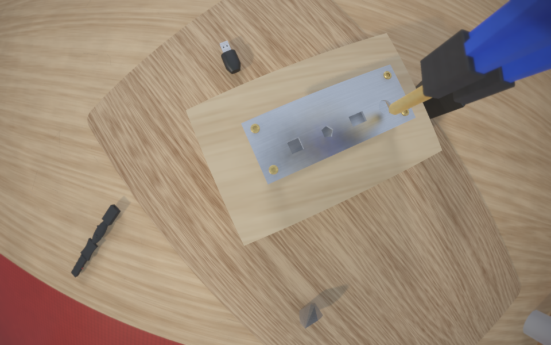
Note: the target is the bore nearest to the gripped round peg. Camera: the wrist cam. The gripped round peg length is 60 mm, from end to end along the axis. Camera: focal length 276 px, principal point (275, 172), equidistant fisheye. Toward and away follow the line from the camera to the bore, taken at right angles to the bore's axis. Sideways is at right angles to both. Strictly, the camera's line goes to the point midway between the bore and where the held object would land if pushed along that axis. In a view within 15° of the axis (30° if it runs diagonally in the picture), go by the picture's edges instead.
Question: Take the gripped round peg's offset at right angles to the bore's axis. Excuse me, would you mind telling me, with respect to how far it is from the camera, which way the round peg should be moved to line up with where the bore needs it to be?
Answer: Farther from the camera

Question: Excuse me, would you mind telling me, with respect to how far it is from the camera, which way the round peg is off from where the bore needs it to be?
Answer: Too near the camera

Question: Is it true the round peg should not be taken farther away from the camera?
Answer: No

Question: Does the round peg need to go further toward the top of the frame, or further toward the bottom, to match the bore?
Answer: Further toward the top
